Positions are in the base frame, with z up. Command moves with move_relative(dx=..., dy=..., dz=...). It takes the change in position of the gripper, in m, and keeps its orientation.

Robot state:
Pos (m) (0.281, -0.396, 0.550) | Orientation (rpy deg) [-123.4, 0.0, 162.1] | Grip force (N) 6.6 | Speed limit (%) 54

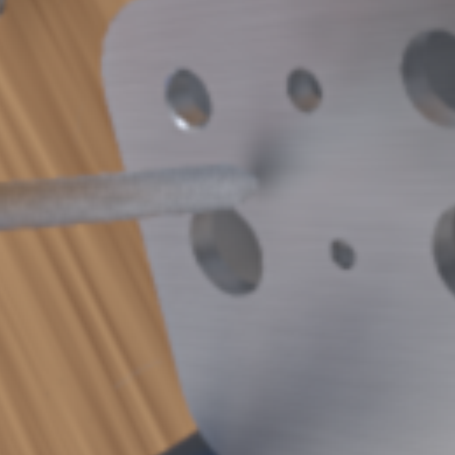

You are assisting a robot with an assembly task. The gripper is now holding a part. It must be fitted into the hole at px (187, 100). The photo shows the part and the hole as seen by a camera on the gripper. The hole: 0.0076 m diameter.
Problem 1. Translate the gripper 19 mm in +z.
move_relative(dx=0.000, dy=0.000, dz=0.019)
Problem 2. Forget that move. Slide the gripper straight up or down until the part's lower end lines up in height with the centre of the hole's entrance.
move_relative(dx=0.000, dy=0.000, dz=-0.001)
